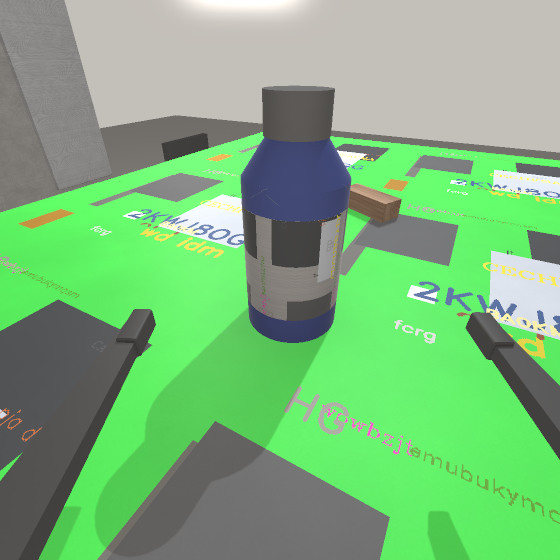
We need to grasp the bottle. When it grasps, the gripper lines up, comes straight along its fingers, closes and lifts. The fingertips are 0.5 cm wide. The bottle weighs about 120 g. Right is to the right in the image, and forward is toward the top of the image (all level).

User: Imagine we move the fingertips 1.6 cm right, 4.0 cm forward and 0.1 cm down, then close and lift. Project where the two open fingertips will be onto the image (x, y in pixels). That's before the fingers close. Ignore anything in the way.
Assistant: (219, 259) and (460, 261)

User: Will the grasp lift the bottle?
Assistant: No

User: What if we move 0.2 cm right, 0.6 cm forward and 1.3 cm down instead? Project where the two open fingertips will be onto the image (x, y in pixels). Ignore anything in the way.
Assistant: (171, 333) and (453, 336)

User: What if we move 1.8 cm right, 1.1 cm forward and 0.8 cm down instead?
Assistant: (215, 314) and (495, 317)

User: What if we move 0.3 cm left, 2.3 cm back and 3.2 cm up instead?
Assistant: (79, 276) and (548, 280)

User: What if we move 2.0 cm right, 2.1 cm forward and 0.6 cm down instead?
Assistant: (225, 294) and (488, 297)

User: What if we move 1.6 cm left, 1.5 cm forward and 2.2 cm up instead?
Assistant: (109, 236) and (421, 239)

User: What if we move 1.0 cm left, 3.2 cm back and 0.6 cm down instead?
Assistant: (85, 410) and (477, 414)
